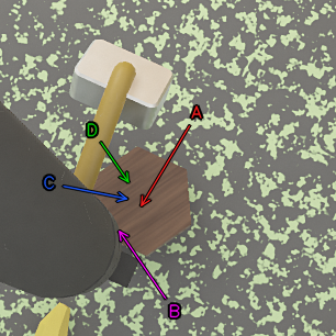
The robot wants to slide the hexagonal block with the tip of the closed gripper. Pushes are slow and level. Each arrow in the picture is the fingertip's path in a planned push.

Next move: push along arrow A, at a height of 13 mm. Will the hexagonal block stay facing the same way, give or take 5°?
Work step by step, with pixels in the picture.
The push goes from (189, 125) to (141, 205).
In the picture, it goes mostly down.
The center of mass is at (142, 202).
The push's line passes through the center of mass.
Pushing down, through the center of mass, slides it with almost no turn.
Answer: Yes
